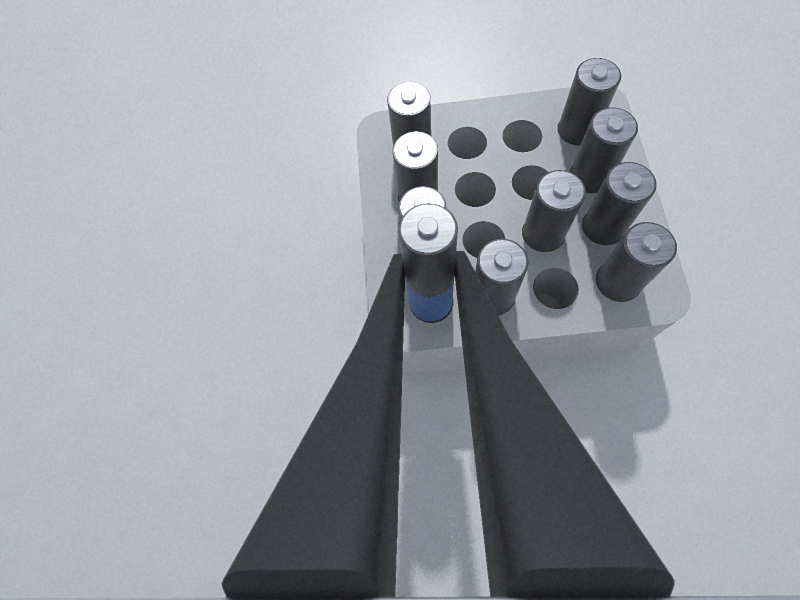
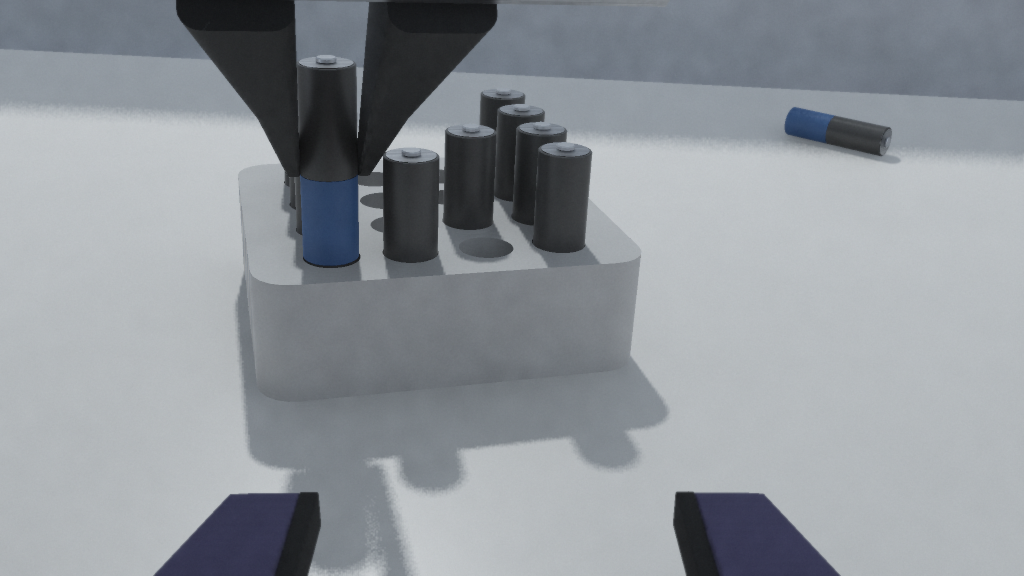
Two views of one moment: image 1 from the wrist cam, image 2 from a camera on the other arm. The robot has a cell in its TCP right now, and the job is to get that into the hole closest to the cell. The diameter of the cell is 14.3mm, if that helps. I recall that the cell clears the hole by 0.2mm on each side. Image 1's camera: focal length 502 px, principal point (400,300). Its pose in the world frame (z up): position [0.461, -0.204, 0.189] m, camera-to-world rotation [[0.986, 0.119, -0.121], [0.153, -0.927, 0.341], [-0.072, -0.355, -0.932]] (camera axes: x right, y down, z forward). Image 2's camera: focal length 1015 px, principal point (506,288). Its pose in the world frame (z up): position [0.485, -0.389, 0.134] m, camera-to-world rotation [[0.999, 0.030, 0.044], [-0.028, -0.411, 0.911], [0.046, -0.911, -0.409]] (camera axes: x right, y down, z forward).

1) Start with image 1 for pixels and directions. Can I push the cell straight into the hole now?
Yes. It's lined up and straight, so guide it straight in.
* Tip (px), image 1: (430,301)
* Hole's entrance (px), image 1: (431,301)
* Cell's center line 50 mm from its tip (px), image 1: (427,228)
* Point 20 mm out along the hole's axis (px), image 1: (430,278)
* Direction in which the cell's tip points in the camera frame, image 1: [0.07, 0.35, 0.93]
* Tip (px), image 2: (331,256)
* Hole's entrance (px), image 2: (331,256)
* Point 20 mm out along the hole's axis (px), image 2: (329,183)
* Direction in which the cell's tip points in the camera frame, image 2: [-0.05, 0.91, 0.41]
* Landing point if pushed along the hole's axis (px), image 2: (331,256)
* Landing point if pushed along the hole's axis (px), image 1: (430,301)

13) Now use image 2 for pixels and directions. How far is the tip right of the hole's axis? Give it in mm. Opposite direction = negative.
0

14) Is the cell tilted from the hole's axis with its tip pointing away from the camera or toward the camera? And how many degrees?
0°
